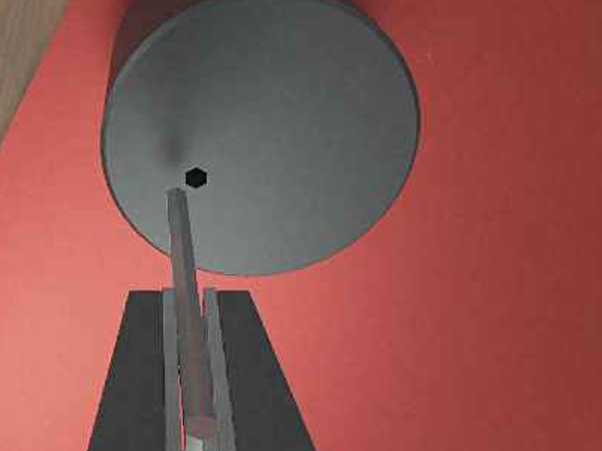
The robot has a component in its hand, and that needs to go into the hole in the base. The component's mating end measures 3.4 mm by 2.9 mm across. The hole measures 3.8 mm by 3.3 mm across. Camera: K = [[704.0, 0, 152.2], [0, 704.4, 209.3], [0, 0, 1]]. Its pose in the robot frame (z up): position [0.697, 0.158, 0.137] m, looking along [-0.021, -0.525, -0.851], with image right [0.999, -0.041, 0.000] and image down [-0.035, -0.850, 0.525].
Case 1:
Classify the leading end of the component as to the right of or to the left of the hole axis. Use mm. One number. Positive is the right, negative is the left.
-3.3
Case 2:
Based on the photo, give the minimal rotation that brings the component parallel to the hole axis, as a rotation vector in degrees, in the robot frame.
[1, -1, 0]
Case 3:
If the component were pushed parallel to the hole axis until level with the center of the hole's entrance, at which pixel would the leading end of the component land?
[175, 180]
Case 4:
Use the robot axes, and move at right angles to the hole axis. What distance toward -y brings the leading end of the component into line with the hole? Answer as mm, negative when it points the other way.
-0.3
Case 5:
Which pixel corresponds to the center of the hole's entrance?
[196, 178]
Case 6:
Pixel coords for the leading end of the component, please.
[176, 195]
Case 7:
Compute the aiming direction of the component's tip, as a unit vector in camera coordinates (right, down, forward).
[-0.02, -0.52, 0.86]
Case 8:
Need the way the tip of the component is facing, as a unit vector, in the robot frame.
[-0.02, -0.01, -1.00]
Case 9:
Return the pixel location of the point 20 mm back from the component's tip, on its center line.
[184, 275]
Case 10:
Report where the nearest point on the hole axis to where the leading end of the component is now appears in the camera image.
[197, 193]
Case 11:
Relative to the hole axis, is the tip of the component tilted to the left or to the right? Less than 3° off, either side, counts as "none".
none
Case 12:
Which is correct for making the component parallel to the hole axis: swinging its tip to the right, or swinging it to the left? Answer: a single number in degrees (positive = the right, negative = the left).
1.3
